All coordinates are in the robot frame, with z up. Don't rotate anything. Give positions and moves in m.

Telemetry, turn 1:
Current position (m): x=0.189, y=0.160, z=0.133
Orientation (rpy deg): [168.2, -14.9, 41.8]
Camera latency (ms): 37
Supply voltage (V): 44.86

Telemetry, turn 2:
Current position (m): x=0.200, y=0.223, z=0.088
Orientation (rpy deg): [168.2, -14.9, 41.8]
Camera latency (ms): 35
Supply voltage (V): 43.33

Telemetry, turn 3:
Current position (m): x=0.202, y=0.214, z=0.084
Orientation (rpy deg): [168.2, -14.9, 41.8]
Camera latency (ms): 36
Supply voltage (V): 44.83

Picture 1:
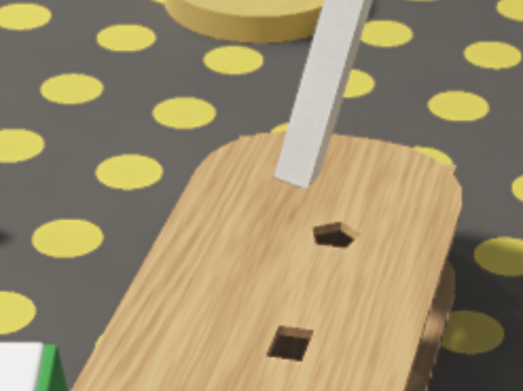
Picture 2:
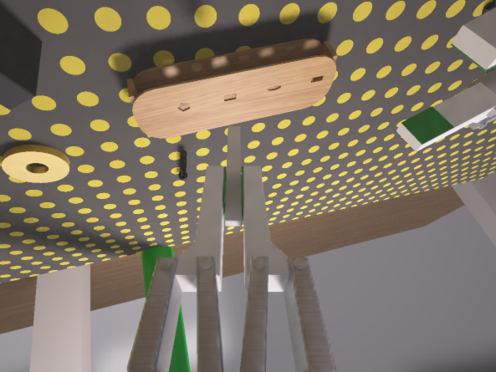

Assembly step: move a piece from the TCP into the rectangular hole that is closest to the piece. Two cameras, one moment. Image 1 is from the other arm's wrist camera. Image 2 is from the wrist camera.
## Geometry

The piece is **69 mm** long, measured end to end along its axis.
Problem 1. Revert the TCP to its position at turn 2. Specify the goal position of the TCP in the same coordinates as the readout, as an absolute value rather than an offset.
x=0.200, y=0.223, z=0.088
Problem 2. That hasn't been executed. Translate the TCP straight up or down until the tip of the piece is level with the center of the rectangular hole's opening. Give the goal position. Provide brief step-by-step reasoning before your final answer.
Now at x=0.202, y=0.214, z=0.084
Move by x=0.000, y=0.000, z=-0.026
x: 0.202 + 0.000 = 0.202
y: 0.214 + 0.000 = 0.214
z: 0.084 - 0.026 = 0.058
=> x=0.202, y=0.214, z=0.058
